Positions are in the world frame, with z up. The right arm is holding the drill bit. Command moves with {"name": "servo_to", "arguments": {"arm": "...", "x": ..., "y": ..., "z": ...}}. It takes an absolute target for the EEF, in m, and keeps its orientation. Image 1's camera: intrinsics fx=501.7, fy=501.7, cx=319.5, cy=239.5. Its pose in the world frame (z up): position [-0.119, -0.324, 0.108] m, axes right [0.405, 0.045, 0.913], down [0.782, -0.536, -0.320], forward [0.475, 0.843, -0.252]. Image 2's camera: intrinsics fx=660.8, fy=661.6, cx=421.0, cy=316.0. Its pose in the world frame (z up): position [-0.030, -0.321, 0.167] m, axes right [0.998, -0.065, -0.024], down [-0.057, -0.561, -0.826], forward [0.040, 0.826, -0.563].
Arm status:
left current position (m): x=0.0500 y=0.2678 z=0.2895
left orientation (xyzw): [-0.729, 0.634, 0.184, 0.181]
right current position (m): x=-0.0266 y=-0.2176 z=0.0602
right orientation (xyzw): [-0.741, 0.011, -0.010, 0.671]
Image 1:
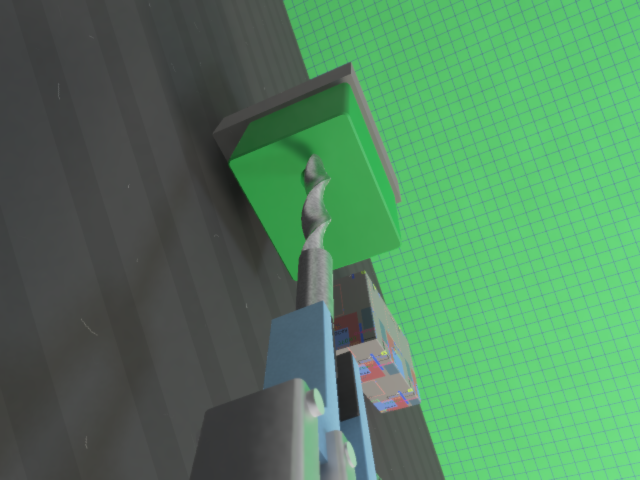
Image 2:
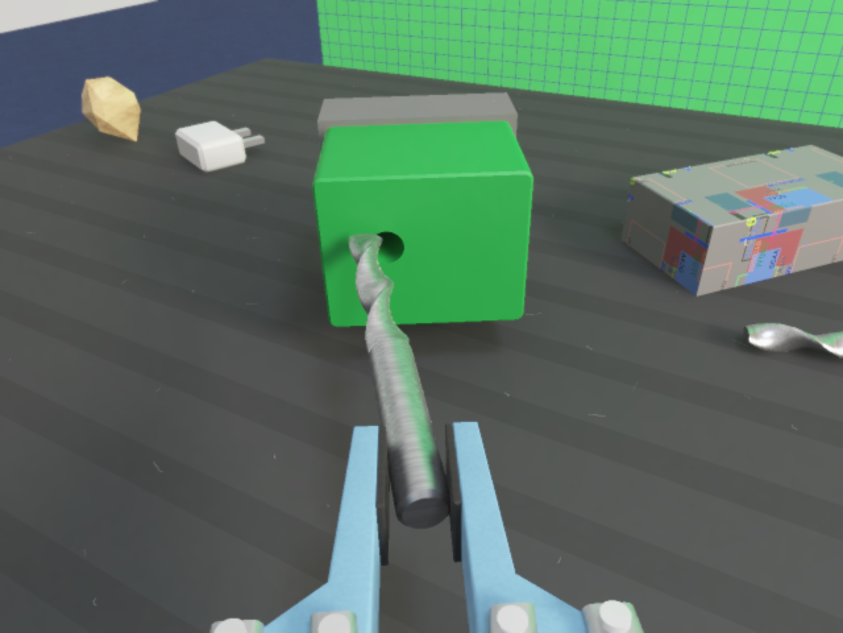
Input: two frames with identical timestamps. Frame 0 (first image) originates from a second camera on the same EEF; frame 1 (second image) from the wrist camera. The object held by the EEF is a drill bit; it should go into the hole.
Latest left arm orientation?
[-0.729, 0.634, 0.184, 0.181]

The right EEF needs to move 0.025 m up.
{"name": "servo_to", "arguments": {"arm": "right", "x": -0.0266, "y": -0.2176, "z": 0.0852}}

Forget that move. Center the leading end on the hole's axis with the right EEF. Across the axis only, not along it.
{"name": "servo_to", "arguments": {"arm": "right", "x": -0.0195, "y": -0.2178, "z": 0.0548}}
